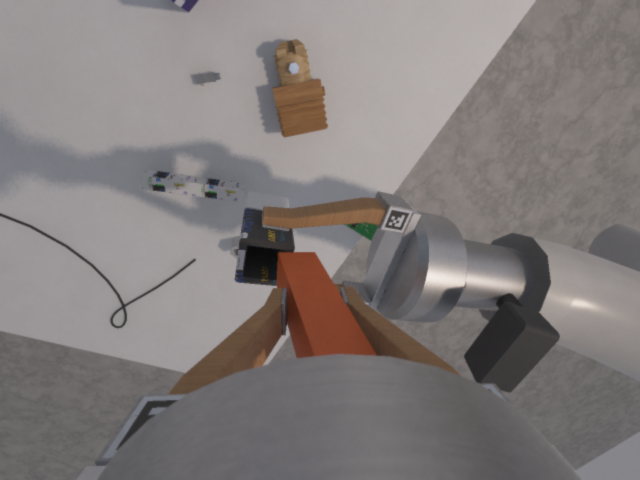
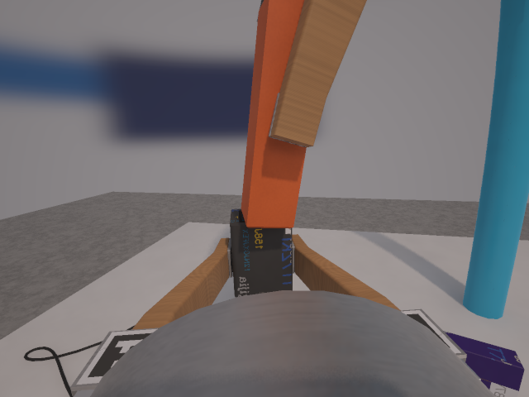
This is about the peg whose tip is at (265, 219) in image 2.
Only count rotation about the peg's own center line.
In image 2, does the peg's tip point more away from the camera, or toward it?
away
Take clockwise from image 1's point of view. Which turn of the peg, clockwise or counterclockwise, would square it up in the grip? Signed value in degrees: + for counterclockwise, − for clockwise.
6
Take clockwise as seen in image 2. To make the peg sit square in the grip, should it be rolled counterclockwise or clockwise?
counterclockwise
